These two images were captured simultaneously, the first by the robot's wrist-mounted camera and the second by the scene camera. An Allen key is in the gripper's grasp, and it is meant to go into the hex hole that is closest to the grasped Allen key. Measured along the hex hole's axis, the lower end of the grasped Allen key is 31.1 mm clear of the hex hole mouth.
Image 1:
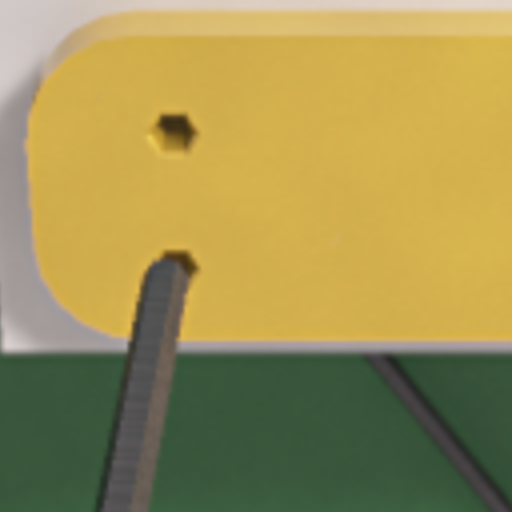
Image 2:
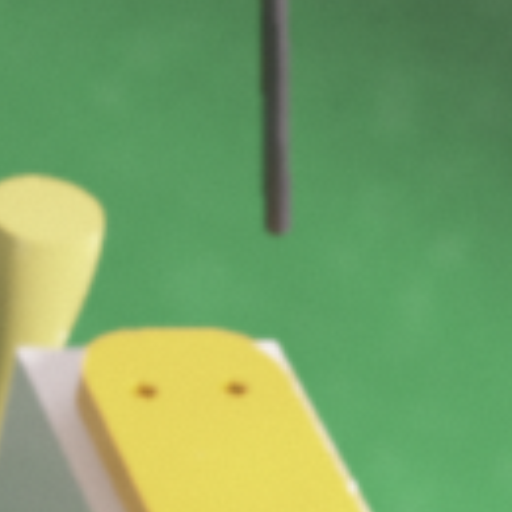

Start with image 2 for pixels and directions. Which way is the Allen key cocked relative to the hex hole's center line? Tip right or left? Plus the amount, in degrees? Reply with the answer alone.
right, 13 degrees
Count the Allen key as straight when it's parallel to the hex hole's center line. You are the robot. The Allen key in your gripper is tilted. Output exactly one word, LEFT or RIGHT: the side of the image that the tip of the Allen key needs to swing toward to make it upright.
LEFT
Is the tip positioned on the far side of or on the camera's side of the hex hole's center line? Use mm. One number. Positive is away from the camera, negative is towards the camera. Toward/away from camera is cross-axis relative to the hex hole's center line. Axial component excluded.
0.0
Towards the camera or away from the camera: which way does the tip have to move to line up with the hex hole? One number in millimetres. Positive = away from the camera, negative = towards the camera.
0.0
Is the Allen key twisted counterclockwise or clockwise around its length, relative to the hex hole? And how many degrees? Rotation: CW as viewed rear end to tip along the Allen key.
0 degrees
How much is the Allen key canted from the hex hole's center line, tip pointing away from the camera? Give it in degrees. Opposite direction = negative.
0
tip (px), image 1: (166, 275)
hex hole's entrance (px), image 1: (172, 135)
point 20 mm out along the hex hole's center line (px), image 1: (168, 221)
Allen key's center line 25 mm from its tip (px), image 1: (128, 470)
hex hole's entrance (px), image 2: (233, 386)
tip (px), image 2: (277, 230)
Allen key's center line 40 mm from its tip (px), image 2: (273, 5)
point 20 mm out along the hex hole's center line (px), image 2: (261, 286)
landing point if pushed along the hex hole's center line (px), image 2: (234, 386)
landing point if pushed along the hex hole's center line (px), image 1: (173, 134)
